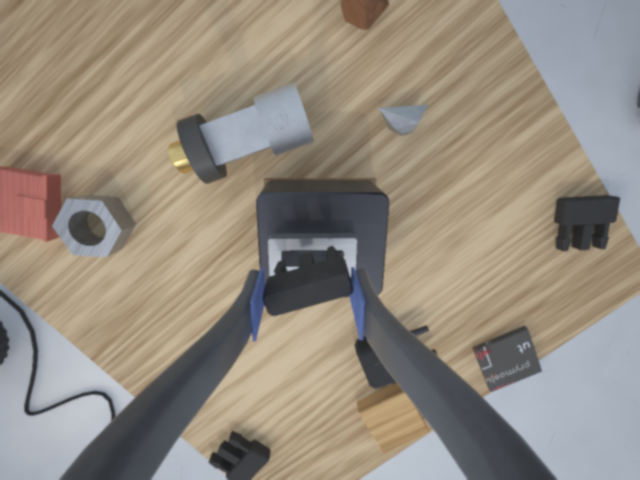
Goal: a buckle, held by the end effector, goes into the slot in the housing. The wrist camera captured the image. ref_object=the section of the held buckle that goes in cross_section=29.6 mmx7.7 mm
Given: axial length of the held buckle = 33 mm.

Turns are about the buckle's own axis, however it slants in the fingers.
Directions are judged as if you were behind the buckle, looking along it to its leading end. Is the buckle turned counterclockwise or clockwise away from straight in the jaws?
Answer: counterclockwise
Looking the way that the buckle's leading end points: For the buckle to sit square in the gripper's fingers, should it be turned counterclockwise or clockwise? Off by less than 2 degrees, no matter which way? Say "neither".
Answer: clockwise
